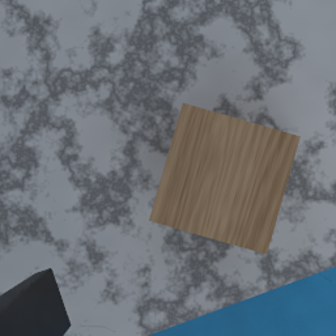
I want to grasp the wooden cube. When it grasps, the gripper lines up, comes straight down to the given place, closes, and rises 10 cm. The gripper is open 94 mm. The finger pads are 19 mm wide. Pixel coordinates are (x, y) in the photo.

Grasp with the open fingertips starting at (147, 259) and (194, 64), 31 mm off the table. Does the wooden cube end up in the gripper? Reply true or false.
true
